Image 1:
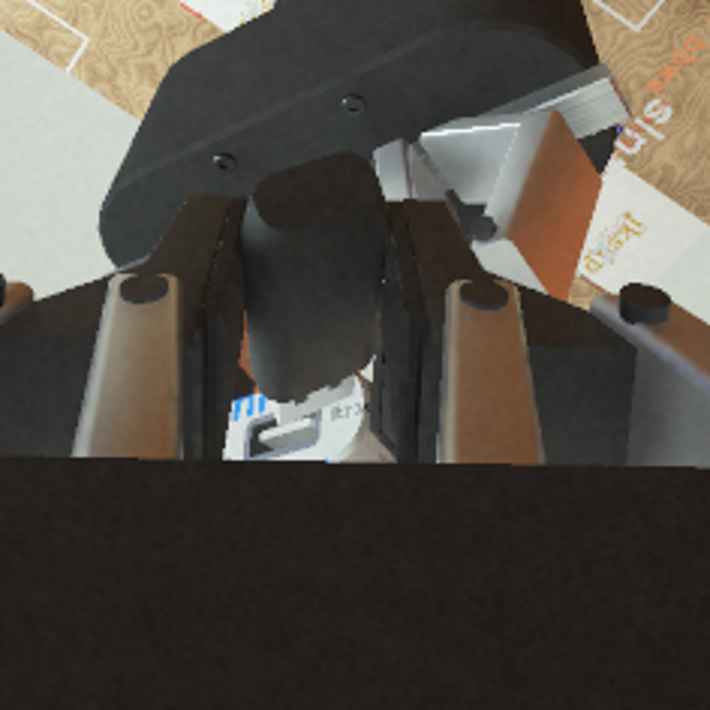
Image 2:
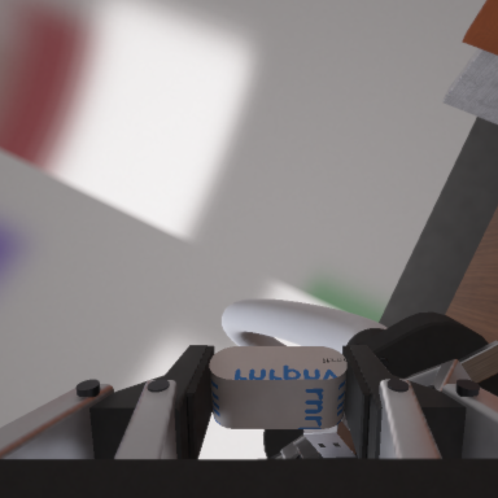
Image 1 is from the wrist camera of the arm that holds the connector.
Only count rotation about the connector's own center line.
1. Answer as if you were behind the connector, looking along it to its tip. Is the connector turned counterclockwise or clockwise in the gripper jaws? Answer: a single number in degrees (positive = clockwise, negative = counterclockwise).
-25
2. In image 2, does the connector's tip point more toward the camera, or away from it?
toward
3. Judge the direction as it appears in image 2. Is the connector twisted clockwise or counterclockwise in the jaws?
clockwise
